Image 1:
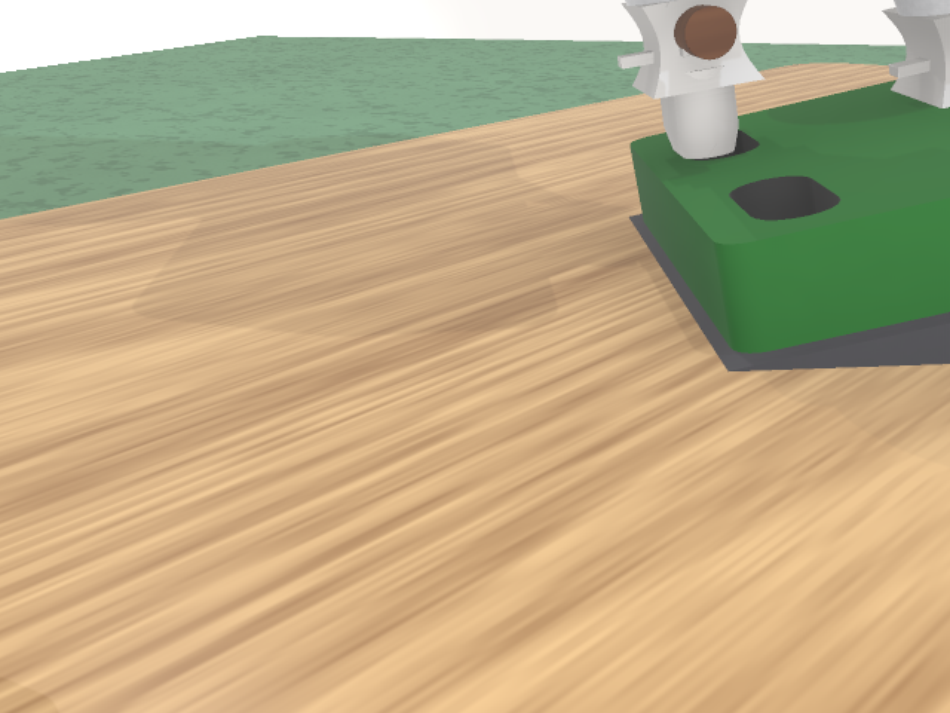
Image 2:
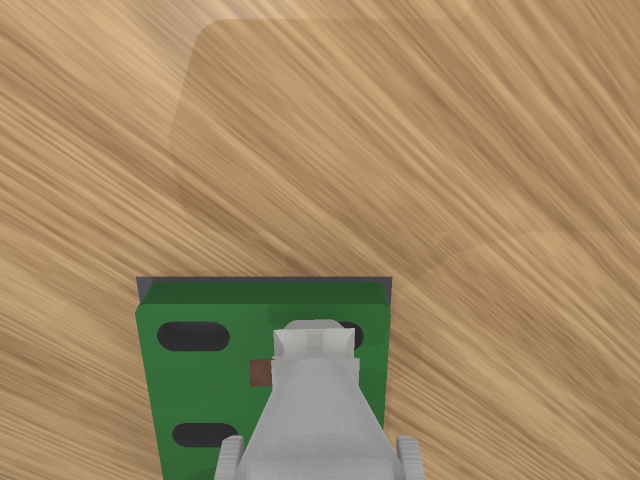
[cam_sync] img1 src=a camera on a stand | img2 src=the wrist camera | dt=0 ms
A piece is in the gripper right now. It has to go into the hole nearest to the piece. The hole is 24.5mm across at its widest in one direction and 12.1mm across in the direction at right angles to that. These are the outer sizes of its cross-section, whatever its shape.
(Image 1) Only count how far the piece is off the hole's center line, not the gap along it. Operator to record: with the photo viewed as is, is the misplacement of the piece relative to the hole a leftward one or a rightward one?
Leftward

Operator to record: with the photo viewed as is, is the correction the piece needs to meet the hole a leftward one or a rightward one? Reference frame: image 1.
Rightward

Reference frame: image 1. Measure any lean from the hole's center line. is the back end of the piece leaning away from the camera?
yes

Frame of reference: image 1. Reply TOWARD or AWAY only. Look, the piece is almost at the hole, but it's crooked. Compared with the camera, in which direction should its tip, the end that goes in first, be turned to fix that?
AWAY

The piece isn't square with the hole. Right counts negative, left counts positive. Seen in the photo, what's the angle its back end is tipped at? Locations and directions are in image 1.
-2.2°

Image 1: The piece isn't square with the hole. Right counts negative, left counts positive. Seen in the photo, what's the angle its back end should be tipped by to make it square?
2.2°

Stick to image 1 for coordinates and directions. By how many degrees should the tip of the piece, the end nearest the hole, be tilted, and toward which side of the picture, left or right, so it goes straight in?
2.2° to the right

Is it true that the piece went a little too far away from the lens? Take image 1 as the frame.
No
